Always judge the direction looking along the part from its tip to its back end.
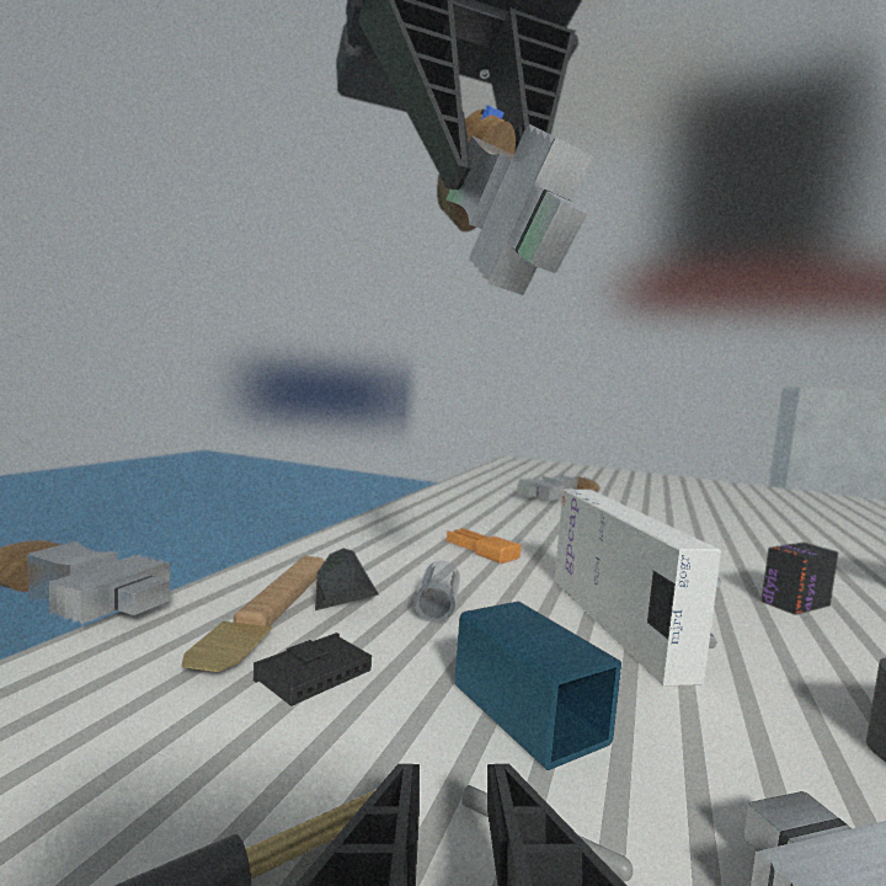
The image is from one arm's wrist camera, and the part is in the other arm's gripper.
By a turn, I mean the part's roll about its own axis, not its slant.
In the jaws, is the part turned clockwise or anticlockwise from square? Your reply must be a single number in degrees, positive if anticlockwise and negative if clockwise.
-9

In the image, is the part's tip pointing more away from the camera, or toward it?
toward

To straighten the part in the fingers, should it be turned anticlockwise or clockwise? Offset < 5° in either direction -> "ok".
anticlockwise
